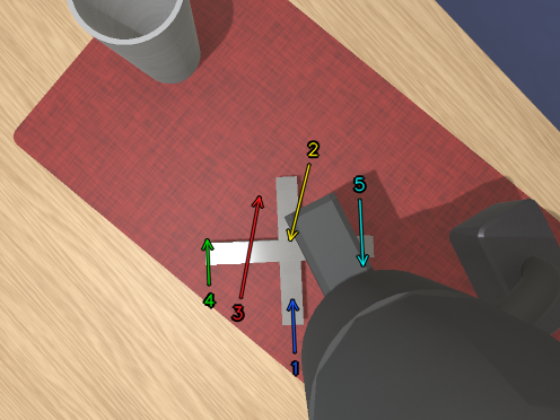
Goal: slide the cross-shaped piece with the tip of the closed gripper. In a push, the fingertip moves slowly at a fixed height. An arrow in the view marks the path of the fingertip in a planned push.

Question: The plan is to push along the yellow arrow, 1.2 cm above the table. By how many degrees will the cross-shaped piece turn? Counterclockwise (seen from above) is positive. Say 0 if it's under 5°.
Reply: 10
